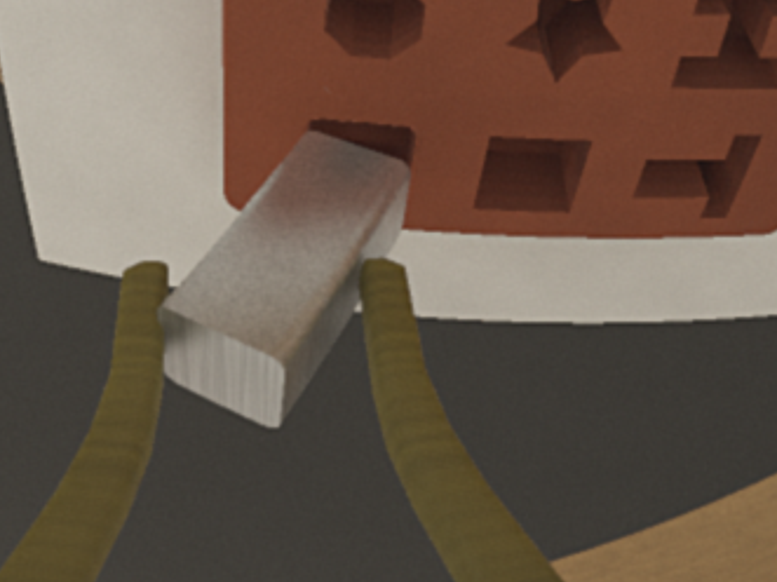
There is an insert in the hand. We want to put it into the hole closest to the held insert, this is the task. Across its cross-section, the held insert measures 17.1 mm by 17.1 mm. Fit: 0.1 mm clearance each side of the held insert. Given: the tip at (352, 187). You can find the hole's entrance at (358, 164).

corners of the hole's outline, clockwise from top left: (308, 120), (418, 130), (405, 205), (303, 195)
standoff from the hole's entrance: 12 mm
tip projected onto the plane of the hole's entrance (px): (358, 136)

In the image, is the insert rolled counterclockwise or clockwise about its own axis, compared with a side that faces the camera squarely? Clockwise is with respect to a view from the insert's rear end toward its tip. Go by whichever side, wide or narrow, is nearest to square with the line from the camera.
counterclockwise

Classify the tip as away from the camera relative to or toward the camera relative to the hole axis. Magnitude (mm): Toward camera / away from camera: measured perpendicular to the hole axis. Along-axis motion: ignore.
toward, 6 mm

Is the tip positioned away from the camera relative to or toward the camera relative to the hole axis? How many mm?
toward, 6 mm

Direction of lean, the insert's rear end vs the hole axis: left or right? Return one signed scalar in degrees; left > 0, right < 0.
20

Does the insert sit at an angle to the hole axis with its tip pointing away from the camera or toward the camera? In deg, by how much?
0°
